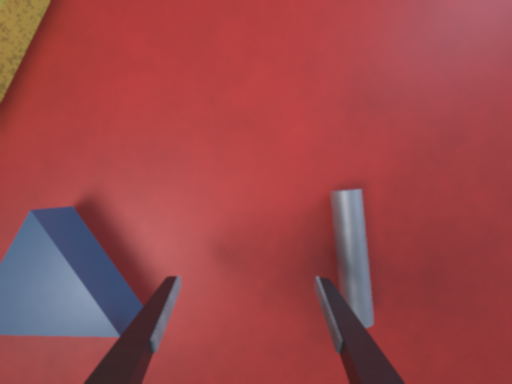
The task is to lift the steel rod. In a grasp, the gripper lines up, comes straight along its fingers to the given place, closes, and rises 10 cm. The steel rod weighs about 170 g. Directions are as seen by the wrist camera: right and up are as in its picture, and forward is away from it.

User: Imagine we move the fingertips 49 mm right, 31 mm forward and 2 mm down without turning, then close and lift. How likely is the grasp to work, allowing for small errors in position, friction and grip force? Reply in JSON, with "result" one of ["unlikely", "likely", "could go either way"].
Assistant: {"result": "likely"}

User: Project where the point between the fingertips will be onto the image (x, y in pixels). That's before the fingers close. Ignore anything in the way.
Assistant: (326, 266)

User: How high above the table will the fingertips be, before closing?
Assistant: 4 mm

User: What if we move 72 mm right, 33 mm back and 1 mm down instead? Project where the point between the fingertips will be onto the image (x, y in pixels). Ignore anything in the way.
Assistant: (434, 314)

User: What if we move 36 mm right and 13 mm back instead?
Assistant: (325, 291)

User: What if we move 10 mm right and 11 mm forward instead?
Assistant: (266, 273)

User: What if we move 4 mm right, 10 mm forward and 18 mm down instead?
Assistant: (256, 307)
